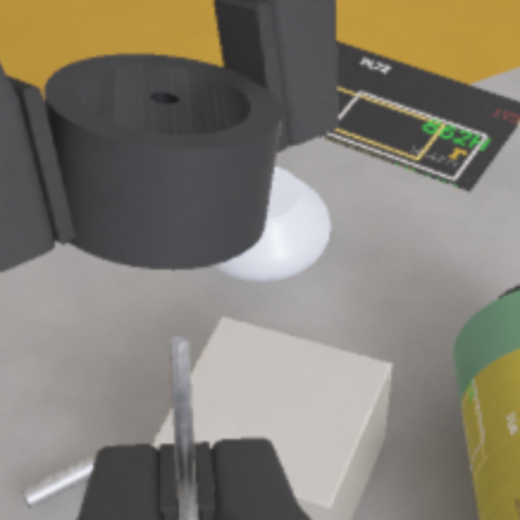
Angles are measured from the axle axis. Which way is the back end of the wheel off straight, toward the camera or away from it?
Toward the camera, by 2°.
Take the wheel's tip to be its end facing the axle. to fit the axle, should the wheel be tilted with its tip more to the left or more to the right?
right
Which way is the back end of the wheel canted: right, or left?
It's canted right.
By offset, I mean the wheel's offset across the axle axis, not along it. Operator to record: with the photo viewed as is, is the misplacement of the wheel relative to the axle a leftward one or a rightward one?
Leftward
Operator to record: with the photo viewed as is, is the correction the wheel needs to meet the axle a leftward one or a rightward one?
Rightward
